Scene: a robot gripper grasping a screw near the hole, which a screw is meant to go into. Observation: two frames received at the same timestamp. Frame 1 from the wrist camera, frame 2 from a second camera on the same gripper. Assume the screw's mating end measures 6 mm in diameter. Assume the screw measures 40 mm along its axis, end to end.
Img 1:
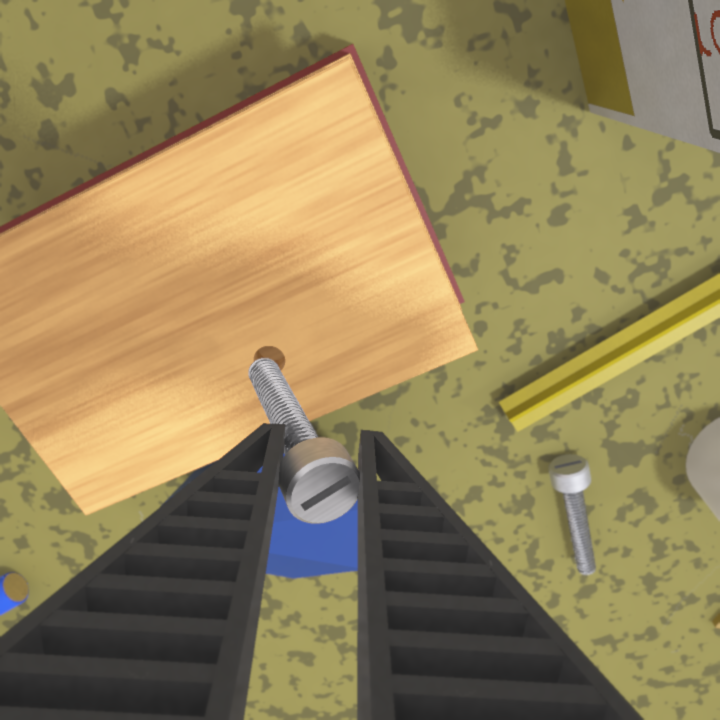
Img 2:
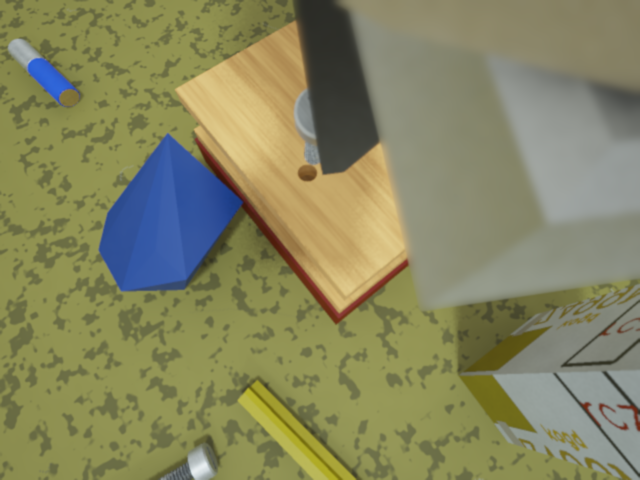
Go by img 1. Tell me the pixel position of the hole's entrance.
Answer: (269, 360)

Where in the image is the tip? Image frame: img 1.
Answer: (263, 371)

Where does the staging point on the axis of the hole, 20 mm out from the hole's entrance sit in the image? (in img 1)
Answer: (257, 406)

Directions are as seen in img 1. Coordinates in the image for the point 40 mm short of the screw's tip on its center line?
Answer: (325, 493)

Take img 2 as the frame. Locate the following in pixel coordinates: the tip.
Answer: (313, 155)

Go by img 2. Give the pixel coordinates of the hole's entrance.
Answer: (307, 172)

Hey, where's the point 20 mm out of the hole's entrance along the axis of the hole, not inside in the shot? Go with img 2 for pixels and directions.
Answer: (306, 137)

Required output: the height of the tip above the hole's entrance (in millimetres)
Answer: 9.5 mm

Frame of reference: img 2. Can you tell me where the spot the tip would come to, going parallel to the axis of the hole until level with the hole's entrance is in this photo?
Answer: (313, 171)

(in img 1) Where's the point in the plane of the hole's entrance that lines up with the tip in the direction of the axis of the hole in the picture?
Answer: (268, 351)

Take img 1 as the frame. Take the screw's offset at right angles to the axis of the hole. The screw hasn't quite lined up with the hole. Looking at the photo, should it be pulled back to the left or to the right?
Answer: It should be pulled back to the right.

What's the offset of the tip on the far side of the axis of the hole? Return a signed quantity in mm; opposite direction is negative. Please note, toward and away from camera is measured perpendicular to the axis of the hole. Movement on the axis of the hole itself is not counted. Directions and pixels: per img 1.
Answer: -2.0

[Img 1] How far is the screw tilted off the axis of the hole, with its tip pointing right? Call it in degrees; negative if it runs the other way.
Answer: -19

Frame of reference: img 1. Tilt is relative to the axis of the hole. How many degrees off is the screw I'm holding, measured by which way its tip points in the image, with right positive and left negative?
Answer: -19°

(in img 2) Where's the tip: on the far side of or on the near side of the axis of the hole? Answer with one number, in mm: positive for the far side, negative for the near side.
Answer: 0.5

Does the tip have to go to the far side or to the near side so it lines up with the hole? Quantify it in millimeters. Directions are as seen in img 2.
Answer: near side, 0.5 mm
